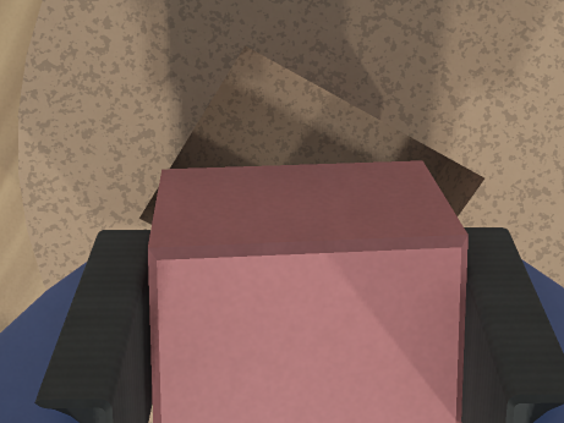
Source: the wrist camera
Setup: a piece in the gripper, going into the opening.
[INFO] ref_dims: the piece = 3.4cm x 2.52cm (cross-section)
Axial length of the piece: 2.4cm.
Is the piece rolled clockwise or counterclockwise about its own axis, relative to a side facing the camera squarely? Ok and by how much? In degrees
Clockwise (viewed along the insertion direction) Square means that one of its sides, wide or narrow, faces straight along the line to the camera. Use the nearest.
clockwise, 9.0°
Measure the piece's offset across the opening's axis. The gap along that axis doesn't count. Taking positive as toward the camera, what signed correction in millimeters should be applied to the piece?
+4.3 mm
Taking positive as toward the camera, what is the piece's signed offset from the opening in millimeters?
-4.3 mm
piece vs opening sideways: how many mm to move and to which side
2.7 mm, right
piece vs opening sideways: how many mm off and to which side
2.7 mm, left
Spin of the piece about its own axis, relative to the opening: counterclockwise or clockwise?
counterclockwise
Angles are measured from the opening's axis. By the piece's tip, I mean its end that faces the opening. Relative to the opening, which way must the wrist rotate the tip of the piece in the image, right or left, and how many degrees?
Right, 4.2 degrees
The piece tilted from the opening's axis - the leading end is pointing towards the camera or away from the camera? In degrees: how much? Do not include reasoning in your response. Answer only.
away, 6.1°
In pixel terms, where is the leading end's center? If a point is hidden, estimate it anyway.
[293, 252]
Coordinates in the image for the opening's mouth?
[311, 198]
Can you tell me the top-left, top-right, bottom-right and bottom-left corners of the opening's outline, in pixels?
[245, 45], [485, 178], [372, 336], [138, 218]
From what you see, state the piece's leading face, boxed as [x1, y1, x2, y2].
[169, 165, 413, 338]
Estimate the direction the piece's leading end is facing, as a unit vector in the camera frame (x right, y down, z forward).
[-0.09, -0.17, 0.98]
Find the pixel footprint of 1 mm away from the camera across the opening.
6.4
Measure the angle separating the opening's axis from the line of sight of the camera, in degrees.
29.1°
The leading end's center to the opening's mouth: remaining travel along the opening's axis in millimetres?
6.5 mm
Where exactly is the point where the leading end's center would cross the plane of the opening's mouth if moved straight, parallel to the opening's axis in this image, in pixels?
[293, 226]
